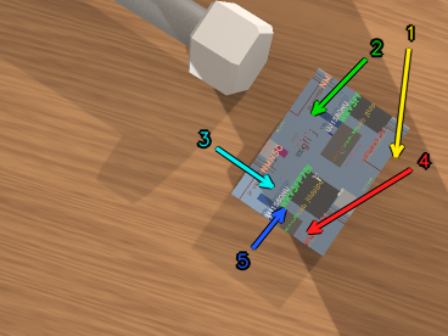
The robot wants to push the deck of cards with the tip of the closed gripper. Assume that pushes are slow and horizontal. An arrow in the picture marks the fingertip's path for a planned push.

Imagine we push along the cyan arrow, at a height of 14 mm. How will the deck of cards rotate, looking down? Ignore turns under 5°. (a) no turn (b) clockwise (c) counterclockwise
c
